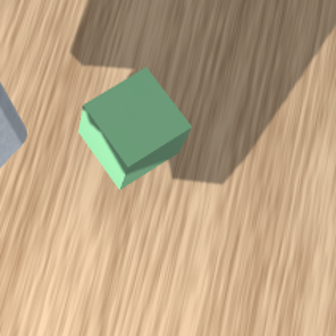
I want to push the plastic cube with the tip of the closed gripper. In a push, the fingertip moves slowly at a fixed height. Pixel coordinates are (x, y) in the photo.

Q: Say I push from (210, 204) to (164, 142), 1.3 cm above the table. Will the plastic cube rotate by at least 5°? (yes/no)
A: yes
